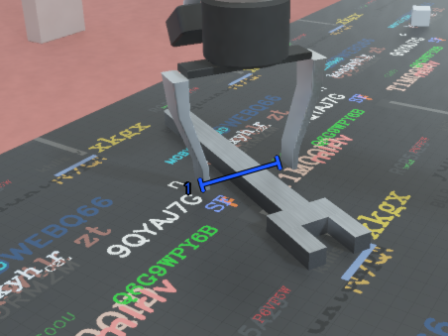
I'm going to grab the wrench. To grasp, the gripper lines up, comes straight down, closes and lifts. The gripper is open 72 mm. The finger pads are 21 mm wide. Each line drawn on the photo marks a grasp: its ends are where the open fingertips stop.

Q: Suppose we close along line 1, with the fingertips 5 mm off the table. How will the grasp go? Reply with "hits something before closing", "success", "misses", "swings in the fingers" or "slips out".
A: success
